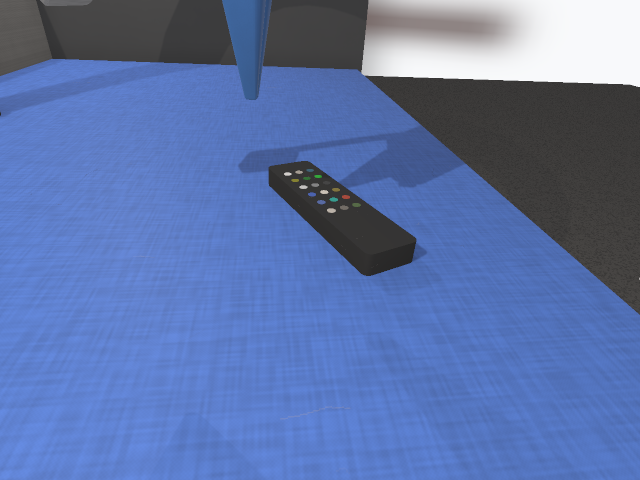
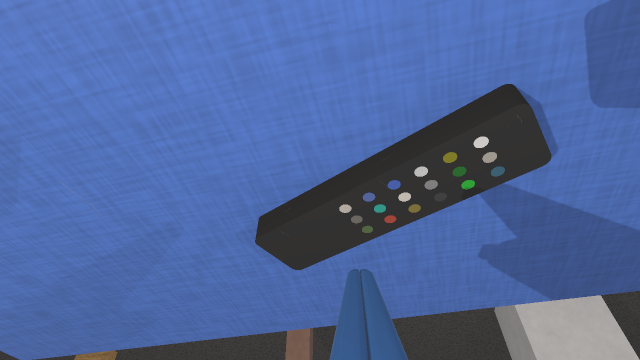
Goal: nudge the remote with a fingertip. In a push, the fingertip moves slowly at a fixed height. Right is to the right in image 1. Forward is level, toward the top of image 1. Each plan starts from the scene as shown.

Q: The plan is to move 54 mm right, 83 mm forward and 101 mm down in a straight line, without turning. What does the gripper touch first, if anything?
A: The remote

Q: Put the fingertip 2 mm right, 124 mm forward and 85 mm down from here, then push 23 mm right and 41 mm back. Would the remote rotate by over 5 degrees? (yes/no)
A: no
